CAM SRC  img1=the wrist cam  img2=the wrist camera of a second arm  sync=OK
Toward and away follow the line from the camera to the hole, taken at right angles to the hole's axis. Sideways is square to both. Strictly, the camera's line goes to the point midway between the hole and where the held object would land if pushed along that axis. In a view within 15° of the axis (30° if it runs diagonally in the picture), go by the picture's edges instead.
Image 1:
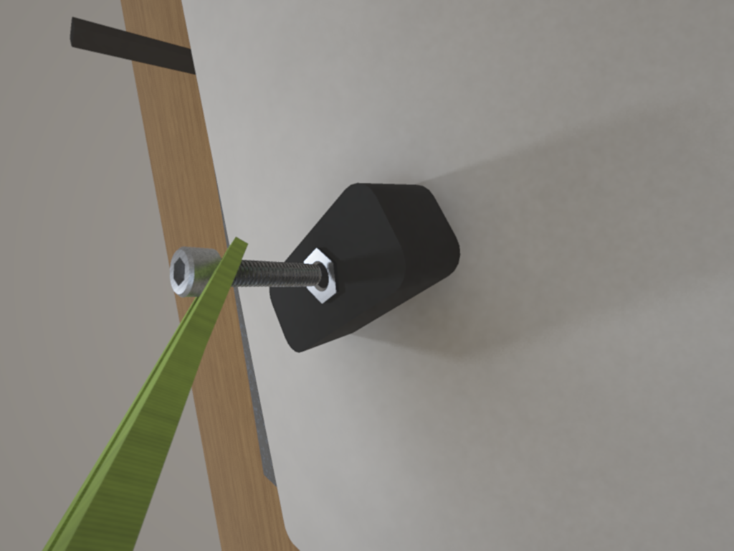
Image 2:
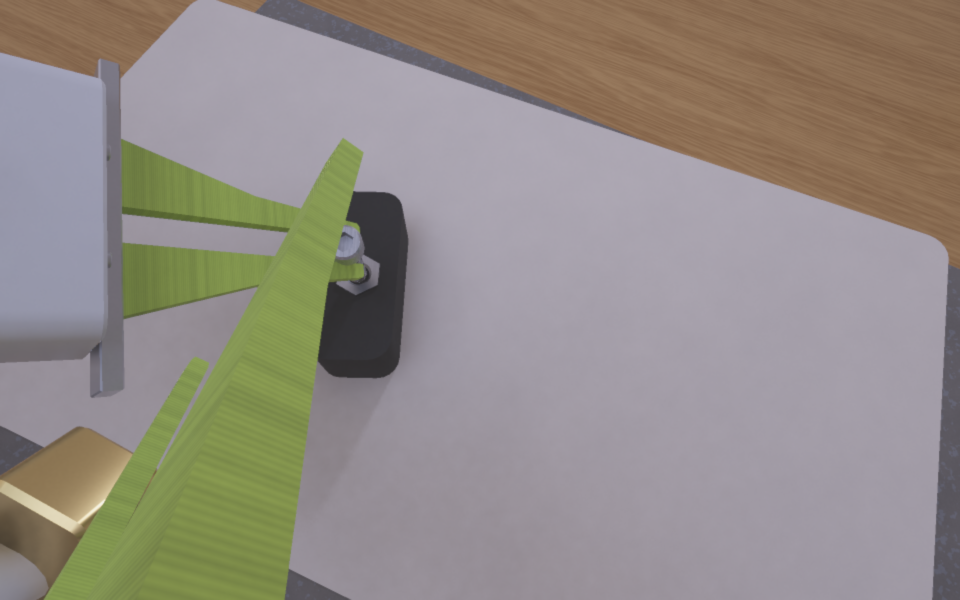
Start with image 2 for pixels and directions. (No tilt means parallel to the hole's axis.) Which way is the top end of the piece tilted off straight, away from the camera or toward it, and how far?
Toward the camera, 13.2 degrees
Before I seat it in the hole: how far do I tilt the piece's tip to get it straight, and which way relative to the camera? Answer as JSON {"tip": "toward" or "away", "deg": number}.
{"tip": "toward", "deg": 13.2}
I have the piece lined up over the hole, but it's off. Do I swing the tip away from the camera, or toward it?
Toward the camera.
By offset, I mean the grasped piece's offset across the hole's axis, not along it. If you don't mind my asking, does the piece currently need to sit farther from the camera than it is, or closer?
farther
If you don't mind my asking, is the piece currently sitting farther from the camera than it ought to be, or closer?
closer
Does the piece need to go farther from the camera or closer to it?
Farther from the camera, by 1.8 mm.
